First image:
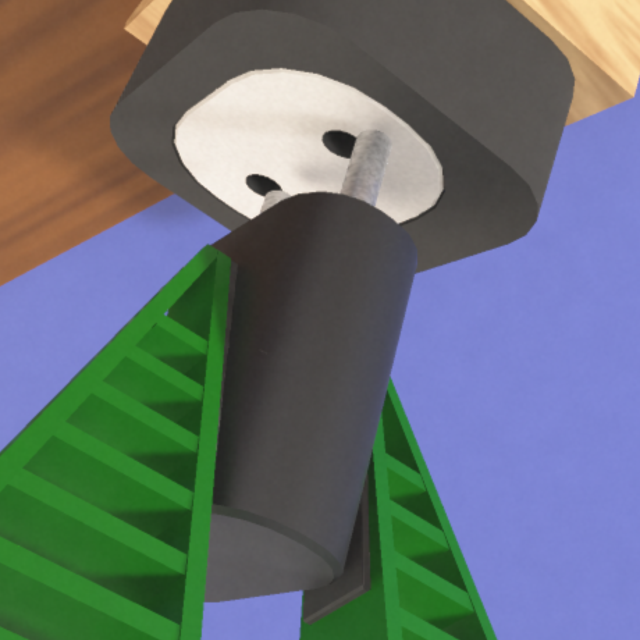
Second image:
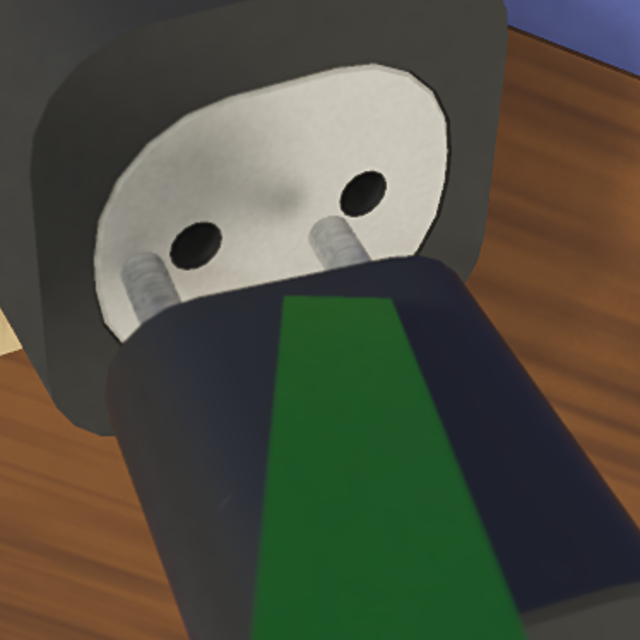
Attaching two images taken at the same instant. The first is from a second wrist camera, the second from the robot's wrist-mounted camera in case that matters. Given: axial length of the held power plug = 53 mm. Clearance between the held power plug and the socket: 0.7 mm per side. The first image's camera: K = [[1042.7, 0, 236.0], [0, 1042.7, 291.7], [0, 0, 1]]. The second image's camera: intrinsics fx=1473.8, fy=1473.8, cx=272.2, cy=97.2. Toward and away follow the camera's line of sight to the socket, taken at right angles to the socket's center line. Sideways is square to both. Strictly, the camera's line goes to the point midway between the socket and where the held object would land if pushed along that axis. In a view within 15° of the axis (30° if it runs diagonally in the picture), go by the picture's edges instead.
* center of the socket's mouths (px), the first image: x=301, y=166
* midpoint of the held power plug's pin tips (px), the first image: x=326, y=170
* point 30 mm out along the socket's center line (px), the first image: x=220, y=360
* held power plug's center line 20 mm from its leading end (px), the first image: x=285, y=296
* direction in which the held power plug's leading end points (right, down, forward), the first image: [0.28, -0.80, 0.52]
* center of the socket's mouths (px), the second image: x=281, y=219
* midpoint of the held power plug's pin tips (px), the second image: x=235, y=248
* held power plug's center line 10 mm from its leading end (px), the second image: x=270, y=313
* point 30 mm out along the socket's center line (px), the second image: x=448, y=411
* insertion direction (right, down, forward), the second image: [-0.47, -0.48, 0.74]
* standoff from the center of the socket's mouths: 3 mm
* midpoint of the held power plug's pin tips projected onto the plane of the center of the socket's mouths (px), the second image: x=223, y=233
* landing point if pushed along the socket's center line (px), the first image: x=332, y=153
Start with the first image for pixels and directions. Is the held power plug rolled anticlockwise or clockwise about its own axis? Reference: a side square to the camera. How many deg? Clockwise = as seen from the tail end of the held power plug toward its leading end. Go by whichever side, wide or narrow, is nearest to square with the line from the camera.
clockwise, 28.4 degrees
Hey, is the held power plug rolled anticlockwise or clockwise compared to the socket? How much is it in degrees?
clockwise, 0.7 degrees
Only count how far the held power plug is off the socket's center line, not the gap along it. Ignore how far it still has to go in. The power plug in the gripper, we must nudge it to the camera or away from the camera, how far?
Away from the camera, 6 mm.
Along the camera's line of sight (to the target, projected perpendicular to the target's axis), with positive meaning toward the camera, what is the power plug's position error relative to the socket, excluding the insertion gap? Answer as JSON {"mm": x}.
{"mm": 6}
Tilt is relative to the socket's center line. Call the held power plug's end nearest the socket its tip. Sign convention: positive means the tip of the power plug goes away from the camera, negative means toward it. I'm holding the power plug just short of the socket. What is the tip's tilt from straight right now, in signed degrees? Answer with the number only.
7.6
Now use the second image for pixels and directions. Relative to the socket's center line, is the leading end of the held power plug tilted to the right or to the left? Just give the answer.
right
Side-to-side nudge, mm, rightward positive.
5 mm
